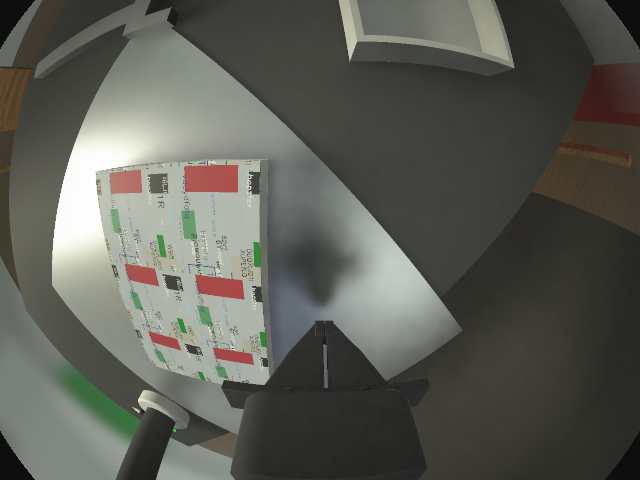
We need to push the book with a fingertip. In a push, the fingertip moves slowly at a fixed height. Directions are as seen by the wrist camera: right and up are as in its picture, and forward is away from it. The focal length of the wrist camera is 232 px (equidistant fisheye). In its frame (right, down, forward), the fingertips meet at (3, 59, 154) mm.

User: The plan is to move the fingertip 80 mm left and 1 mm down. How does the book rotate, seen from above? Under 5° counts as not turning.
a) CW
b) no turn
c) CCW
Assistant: a
